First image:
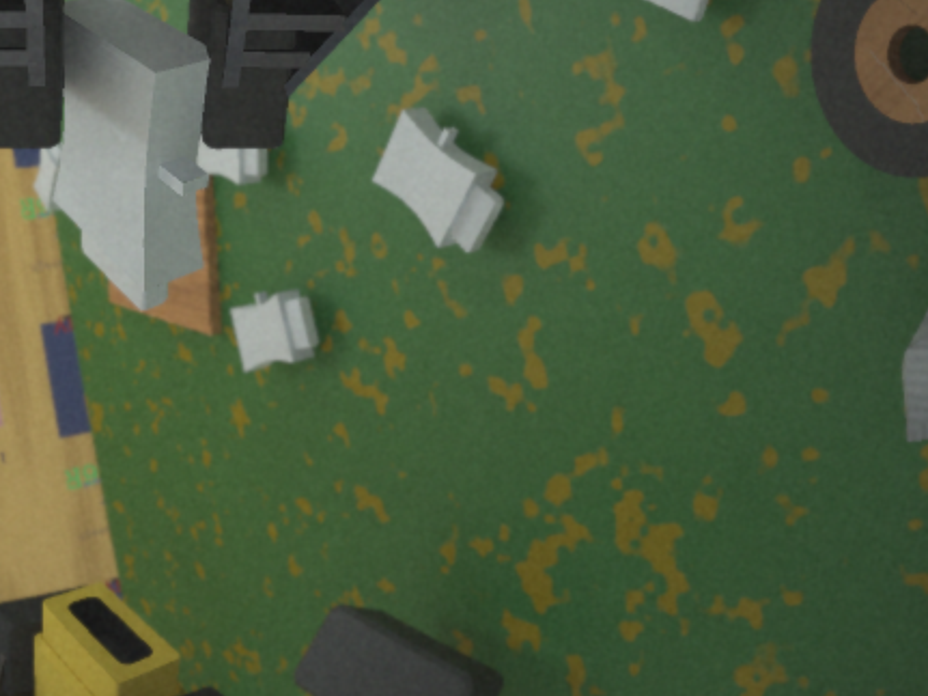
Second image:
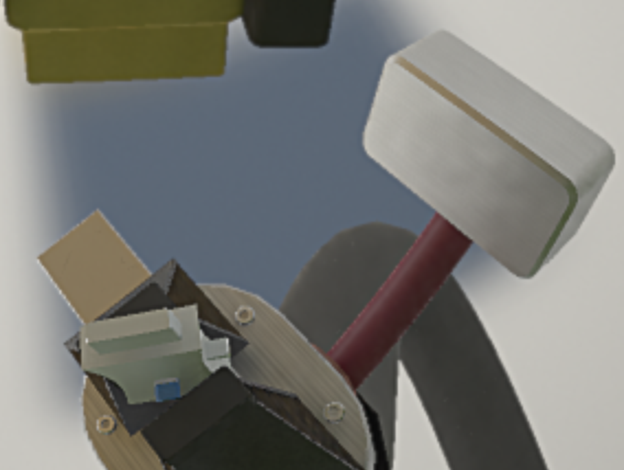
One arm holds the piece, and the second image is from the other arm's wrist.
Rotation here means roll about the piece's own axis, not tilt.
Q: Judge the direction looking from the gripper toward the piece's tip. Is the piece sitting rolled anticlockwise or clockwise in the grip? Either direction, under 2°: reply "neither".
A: Anticlockwise
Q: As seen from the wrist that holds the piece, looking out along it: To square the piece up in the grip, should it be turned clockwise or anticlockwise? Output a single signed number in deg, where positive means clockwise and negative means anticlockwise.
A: 30.6
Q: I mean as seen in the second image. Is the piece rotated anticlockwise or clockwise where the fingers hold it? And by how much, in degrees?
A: Clockwise, 30.6°
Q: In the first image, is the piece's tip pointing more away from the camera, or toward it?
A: Away
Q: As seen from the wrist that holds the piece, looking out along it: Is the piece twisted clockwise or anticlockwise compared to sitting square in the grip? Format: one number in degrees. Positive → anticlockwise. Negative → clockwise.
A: 30.6
